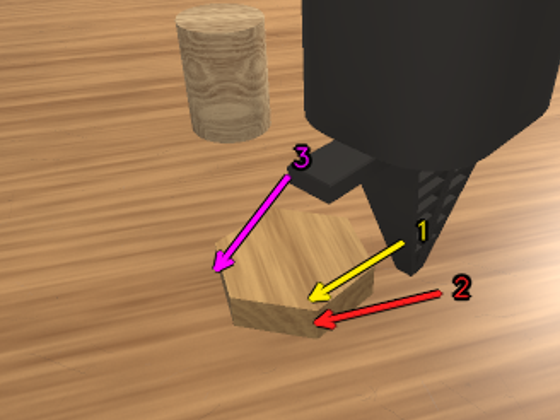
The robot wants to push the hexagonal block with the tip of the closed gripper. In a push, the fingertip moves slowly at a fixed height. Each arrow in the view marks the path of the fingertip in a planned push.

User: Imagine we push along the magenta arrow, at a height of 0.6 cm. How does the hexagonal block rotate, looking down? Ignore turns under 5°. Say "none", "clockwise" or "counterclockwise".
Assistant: counterclockwise
